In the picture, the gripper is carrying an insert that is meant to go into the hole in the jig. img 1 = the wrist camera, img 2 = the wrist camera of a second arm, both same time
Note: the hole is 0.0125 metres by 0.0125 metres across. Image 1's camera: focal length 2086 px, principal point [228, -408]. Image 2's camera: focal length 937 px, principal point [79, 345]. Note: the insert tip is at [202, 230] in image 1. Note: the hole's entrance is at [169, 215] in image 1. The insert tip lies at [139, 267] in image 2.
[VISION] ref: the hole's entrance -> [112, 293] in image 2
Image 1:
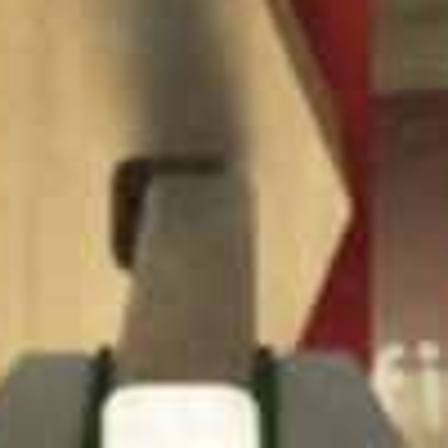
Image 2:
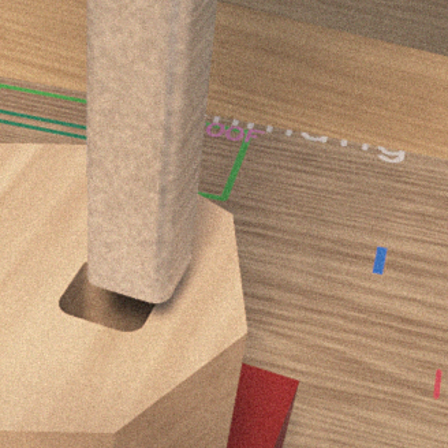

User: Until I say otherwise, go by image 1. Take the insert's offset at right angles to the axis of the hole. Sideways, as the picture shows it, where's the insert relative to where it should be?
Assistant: Too far right
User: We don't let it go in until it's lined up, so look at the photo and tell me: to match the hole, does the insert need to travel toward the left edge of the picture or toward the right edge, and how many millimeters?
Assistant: Toward the left edge, 3.6 mm
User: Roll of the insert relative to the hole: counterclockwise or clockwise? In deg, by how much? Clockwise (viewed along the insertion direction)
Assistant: 0 degrees
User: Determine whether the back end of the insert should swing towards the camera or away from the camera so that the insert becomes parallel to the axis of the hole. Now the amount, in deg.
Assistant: 0 degrees
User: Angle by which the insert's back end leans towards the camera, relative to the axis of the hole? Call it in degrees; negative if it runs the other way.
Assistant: 0
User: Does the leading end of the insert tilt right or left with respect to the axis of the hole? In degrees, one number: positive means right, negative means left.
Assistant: 0
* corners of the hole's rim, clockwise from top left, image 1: [110, 156], [228, 156], [228, 274], [110, 274]
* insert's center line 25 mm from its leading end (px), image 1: [195, 314]
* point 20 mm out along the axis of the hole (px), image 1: [162, 277]
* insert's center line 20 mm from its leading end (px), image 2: [146, 139]
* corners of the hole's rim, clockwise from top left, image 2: [89, 254], [170, 278], [137, 336], [52, 309]
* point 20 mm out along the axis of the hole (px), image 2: [116, 175]
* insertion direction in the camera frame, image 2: [0.00, 0.69, 0.72]
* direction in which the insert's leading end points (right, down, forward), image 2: [0.01, 0.69, 0.72]
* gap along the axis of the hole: 6.1 mm
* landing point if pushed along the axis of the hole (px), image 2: [137, 300]
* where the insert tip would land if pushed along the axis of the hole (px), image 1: [203, 213]
